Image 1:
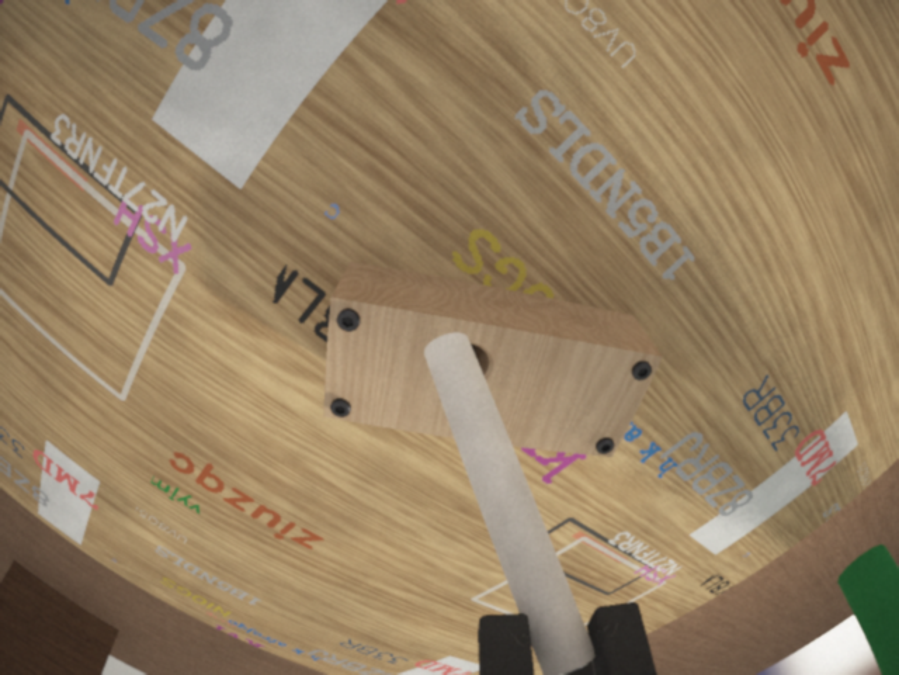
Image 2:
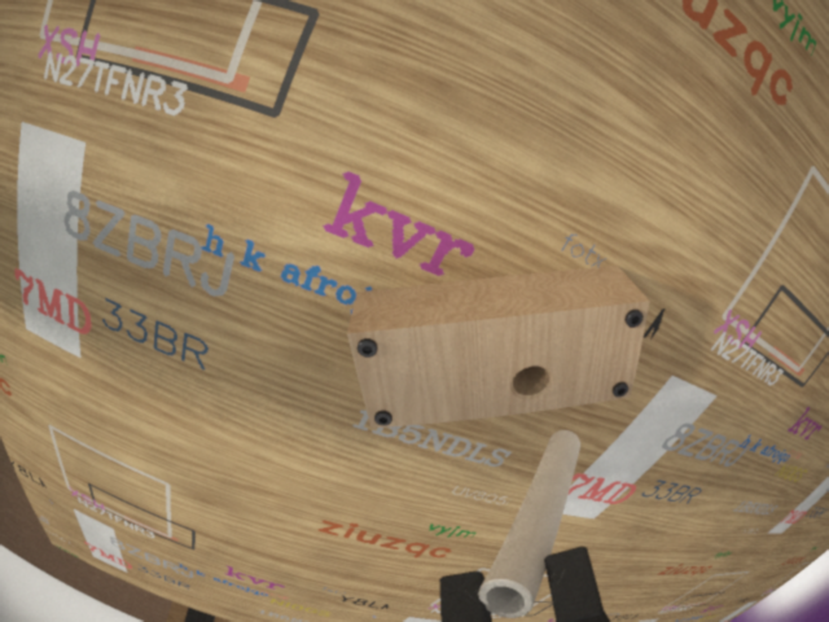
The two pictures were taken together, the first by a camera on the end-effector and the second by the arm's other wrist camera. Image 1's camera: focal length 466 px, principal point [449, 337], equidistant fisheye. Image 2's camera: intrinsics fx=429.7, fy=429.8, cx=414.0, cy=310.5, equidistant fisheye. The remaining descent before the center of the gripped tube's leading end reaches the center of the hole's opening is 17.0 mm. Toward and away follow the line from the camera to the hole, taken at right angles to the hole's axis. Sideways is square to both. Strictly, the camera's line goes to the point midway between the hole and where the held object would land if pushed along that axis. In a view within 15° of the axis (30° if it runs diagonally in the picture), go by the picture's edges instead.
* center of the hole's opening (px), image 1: [466, 365]
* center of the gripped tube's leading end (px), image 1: [446, 346]
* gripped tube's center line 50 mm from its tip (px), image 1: [525, 552]
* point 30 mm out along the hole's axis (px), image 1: [470, 435]
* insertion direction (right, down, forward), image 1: [0.00, -0.49, 0.87]
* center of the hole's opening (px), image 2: [532, 383]
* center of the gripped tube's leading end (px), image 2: [564, 444]
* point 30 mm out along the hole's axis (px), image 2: [553, 448]
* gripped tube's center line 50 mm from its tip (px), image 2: [535, 528]
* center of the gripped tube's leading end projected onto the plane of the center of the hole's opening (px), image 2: [552, 411]
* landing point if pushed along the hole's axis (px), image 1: [446, 314]
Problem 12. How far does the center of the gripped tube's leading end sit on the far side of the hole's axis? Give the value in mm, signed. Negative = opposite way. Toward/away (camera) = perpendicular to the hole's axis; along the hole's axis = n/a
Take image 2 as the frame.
16.9
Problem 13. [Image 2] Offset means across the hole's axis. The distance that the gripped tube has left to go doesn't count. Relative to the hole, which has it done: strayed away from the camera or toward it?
away
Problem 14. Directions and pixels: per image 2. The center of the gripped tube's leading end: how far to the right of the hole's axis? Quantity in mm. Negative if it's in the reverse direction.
3.7
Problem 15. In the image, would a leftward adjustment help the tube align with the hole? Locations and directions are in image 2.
Yes
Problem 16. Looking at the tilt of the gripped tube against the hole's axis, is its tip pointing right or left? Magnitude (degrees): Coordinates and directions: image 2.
right, 15°
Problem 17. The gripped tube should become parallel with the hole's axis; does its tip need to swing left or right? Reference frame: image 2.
left
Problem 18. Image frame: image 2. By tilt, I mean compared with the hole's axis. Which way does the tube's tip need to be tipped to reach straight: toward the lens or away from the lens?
Toward the lens, by 31°.
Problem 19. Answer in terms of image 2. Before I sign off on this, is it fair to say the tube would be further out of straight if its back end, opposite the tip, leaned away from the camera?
No
